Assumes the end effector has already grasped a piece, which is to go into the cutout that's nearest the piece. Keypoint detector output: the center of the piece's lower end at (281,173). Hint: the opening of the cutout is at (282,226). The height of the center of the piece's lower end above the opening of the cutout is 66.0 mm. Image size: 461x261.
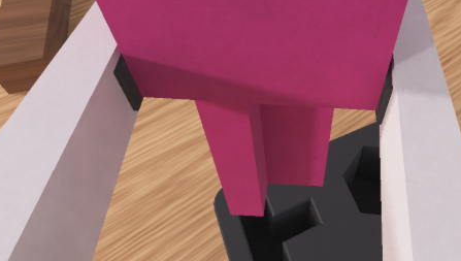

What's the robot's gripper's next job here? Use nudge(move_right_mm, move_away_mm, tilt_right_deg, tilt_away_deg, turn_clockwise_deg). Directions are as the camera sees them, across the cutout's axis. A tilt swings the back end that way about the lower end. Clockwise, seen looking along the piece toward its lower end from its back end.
nudge(-0.2, 0.3, 0, 0, -27)
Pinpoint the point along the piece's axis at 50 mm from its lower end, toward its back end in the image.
(278,104)
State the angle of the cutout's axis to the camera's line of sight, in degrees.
15 degrees
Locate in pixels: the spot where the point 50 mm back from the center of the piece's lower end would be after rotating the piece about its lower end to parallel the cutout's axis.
(278,104)
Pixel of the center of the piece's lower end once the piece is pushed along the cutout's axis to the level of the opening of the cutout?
(283,227)
